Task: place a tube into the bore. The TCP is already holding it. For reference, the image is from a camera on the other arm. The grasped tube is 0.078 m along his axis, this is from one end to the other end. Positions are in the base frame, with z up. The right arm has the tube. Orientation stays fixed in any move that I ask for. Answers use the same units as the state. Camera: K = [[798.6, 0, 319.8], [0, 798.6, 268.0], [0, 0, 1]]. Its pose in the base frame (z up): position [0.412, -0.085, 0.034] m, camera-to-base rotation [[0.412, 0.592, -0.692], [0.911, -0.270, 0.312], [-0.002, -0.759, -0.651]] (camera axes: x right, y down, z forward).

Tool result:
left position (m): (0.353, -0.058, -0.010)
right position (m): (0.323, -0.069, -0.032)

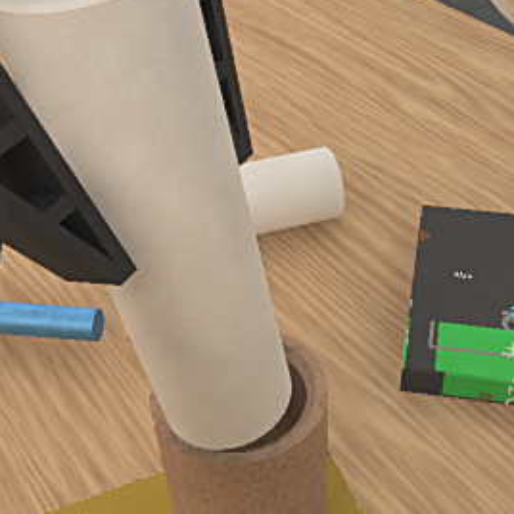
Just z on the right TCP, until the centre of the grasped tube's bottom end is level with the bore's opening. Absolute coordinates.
(0.323, -0.069, -0.035)
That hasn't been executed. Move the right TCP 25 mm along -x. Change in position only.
(-0.025, 0.000, 0.000)
